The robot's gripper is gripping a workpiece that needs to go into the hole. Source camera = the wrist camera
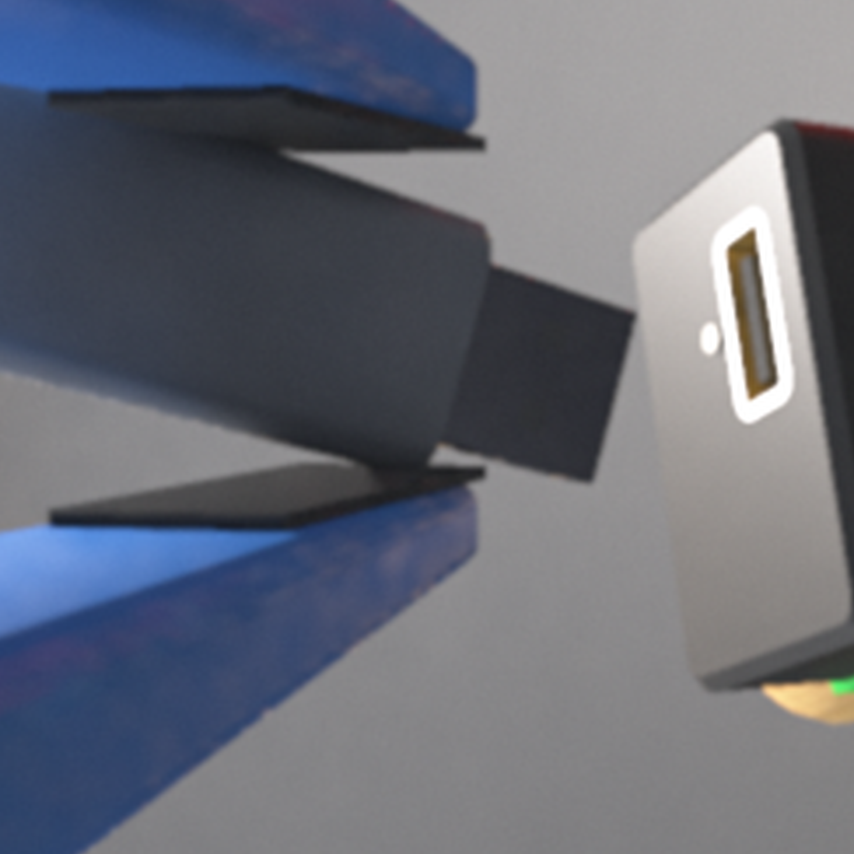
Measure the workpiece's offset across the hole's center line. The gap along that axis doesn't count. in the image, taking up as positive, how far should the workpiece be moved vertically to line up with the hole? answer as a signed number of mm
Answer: +6 mm
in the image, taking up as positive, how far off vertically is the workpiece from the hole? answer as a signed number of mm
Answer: -6 mm
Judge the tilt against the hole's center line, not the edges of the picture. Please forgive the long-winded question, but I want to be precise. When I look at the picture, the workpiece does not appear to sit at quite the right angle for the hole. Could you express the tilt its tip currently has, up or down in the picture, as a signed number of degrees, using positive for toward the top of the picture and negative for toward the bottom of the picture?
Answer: -13.5°
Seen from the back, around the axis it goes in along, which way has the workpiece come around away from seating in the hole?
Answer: Clockwise
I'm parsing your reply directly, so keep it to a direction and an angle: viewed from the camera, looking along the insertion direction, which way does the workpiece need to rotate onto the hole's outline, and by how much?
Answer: counterclockwise 20.2°
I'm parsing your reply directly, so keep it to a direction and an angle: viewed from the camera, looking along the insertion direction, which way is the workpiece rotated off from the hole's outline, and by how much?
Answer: clockwise 20.2°
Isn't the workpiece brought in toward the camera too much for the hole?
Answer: Yes
